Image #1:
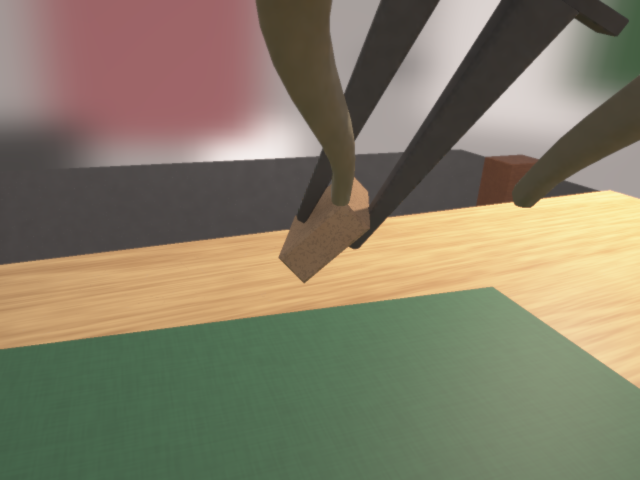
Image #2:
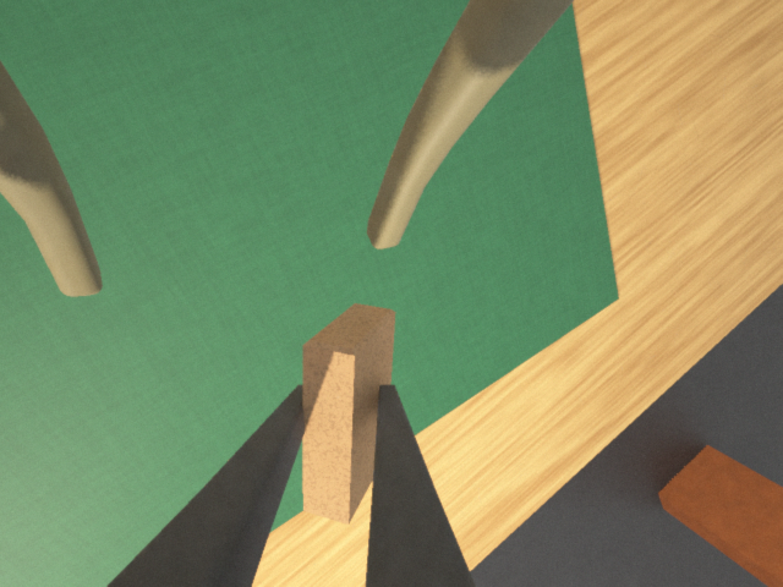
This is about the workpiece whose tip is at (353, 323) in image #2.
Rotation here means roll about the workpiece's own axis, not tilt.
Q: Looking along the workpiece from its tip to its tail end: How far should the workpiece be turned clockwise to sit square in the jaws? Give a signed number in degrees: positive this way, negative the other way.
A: -18
